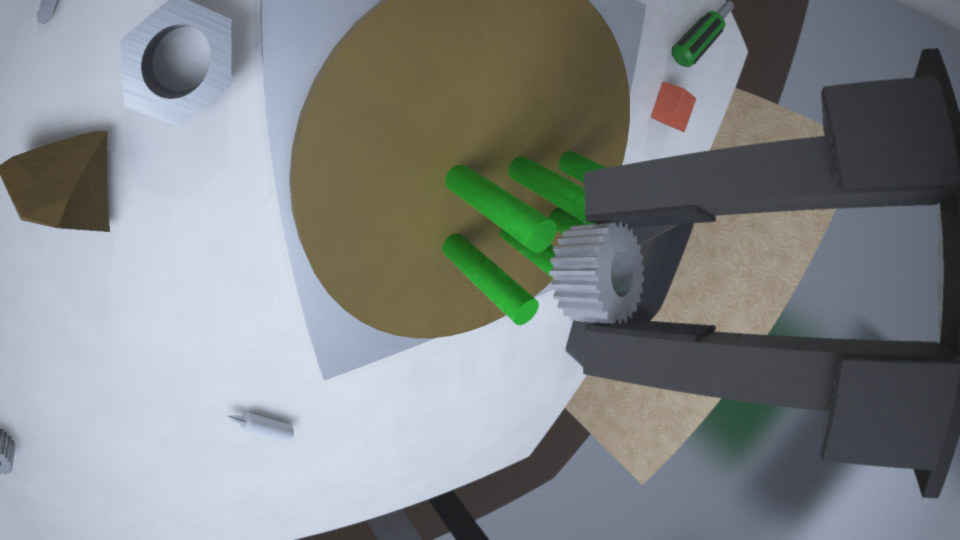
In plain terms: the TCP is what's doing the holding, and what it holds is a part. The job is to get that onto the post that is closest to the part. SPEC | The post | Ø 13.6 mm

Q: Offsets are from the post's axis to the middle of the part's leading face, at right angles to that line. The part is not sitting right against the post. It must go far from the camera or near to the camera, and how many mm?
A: Near to the camera, by 1.1 mm.

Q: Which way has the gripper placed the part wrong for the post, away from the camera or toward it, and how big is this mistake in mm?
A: Away from the camera, 1.1 mm.

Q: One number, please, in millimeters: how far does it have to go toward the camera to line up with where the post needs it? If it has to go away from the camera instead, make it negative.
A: +1.1 mm

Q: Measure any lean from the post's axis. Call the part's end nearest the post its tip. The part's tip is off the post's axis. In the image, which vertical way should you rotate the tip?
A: Up

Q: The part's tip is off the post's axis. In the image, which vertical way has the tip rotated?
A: Down

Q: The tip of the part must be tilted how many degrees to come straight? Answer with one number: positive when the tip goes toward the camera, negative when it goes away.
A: +13°

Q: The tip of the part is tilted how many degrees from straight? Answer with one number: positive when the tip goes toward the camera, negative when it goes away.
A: -13°

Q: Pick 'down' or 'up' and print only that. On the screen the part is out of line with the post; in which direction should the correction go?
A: up
